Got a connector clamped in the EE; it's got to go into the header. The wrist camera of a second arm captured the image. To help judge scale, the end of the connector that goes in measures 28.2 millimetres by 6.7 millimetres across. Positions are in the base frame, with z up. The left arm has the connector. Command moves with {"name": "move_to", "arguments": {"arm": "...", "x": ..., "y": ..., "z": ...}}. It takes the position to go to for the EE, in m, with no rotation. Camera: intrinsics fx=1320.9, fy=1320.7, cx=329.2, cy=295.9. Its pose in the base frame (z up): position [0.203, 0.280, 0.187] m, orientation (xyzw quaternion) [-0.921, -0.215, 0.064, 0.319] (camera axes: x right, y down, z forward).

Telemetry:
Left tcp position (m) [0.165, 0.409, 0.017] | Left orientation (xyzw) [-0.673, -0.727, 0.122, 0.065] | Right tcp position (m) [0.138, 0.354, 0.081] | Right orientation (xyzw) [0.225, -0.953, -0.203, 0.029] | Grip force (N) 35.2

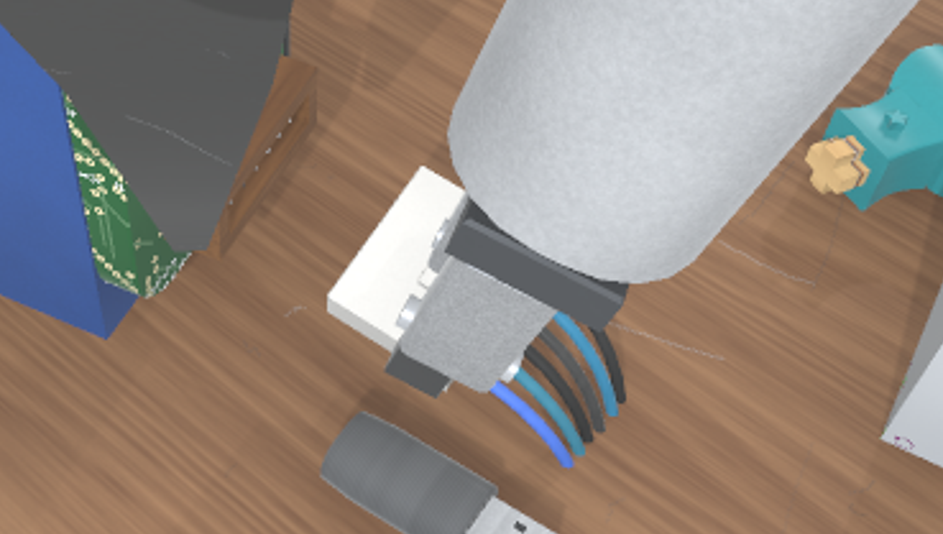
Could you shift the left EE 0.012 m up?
{"name": "move_to", "arguments": {"arm": "left", "x": 0.165, "y": 0.409, "z": 0.029}}
